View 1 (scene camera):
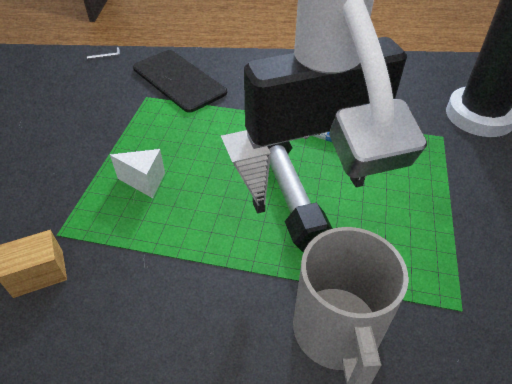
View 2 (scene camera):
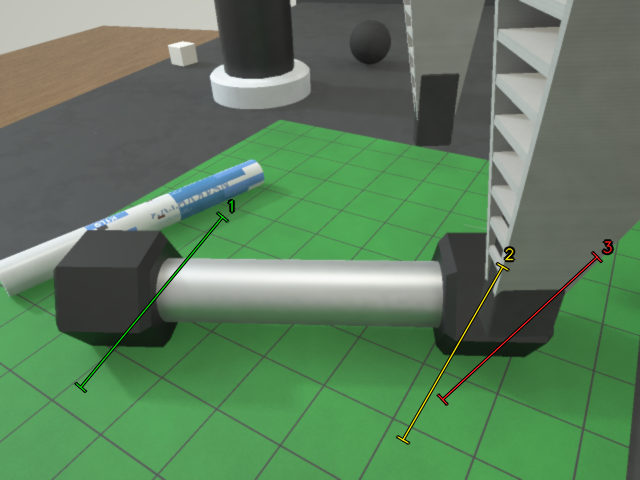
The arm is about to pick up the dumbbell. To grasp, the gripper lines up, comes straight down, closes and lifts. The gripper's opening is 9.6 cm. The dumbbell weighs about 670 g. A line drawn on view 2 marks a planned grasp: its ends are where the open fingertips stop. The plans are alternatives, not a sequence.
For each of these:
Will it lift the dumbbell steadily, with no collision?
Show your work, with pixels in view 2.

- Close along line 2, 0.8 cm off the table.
Open fingertips: [403, 439] and [502, 266]
Way in: clear.
The fingers overlap it by 3.2 cm from their tips.
Width at the pads: 5.3 cm
Once gripped, the pads press on it about 5° from head-on.
Weight: about 670 g
Center of mass: [300, 292], 6.4 cm horizontally from the middle of where it's gripped
That's more twist than the pads can resist.
Answer: No

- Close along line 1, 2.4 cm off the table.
Open fingertips: [80, 387] and [222, 217]
Way in: clear.
The fingers overlap it by 1.5 cm from their tips.
They meet a corner or a slope.
That's too steep for friction to hold.
Answer: No
